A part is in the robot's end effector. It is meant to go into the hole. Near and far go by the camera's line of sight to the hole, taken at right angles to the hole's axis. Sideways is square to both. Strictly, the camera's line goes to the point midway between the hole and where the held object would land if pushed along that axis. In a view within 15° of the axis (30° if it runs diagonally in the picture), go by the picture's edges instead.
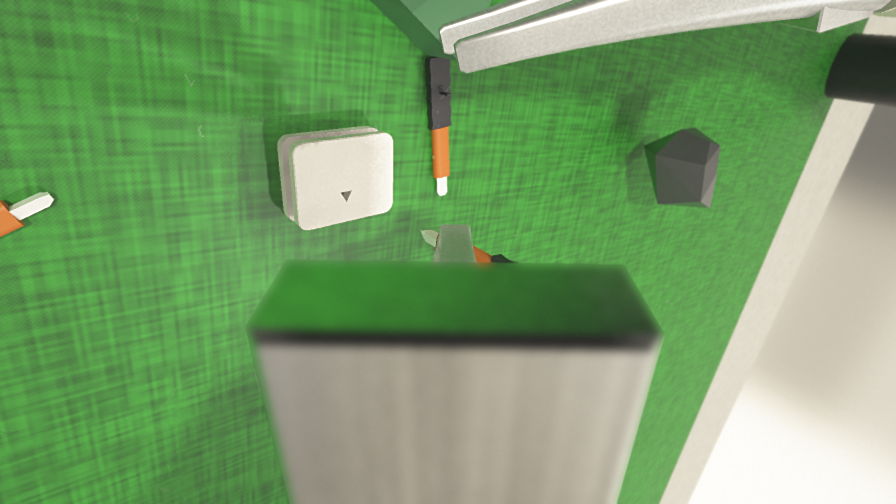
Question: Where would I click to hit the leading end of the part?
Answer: (423, 232)
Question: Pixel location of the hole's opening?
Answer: (346, 194)
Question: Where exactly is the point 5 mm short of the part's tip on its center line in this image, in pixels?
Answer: (432, 237)
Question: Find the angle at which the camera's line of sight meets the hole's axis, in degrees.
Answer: 34.1
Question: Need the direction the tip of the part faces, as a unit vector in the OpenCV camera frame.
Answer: [-0.63, -0.37, 0.68]
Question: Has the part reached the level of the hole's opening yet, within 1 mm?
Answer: no
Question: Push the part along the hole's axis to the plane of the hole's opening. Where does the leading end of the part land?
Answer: (357, 192)
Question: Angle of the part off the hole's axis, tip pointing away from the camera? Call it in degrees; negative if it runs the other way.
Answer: 0.5
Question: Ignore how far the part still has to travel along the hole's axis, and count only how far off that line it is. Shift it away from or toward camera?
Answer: Toward
